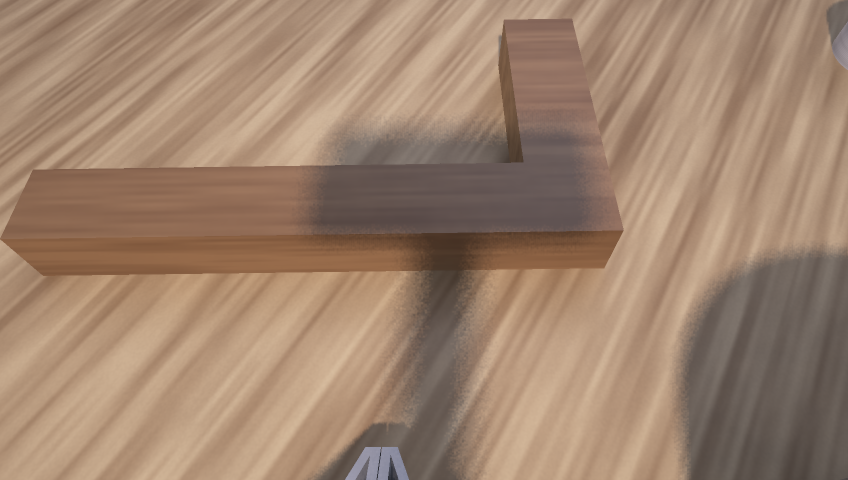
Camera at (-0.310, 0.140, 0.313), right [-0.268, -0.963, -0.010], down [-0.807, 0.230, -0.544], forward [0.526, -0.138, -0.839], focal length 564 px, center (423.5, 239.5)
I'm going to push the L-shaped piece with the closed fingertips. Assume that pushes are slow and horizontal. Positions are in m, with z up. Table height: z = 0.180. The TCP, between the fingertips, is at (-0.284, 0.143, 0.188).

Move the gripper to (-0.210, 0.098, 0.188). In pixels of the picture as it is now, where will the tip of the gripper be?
(475, 162)

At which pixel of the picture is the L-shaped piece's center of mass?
(391, 184)

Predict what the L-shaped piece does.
It slides, and turns counterclockwise by about 20° (seen from above).
